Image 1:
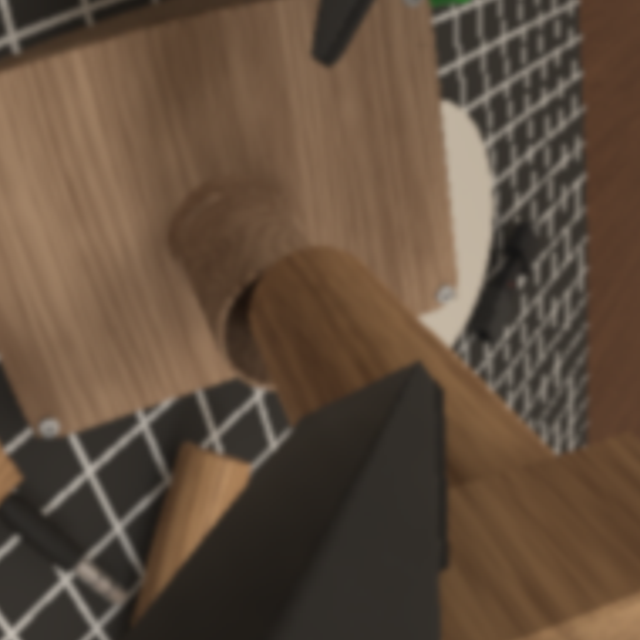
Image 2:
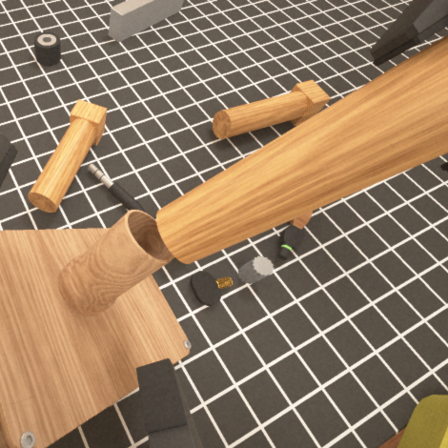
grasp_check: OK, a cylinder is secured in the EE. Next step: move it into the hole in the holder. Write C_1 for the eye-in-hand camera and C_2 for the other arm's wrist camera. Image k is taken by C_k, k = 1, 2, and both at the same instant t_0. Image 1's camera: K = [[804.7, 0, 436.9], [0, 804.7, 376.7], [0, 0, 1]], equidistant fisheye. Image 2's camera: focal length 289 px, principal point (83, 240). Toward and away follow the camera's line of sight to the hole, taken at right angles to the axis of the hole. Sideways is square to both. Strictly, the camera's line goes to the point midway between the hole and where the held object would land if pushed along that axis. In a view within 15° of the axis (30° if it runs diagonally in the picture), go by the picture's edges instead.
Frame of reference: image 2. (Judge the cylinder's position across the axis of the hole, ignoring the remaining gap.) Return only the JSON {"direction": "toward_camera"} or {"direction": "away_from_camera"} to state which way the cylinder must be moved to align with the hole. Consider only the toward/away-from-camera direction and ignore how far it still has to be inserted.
{"direction": "away_from_camera"}

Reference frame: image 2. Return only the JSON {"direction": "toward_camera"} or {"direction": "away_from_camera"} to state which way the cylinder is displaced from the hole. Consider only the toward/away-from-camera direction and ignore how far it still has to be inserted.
{"direction": "toward_camera"}

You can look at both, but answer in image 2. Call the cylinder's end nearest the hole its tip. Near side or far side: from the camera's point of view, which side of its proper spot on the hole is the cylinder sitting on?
Near side

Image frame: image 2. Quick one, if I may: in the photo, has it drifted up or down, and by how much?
Down, 7 mm

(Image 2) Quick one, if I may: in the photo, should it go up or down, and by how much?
Up, 7 mm

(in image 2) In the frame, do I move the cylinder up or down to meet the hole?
up

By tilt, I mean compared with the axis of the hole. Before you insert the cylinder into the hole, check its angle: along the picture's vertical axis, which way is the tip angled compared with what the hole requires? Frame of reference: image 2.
Up

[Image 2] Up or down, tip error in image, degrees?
Up 9°

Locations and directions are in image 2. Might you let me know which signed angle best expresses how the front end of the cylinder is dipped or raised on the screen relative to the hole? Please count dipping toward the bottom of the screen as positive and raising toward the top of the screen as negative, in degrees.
-9°
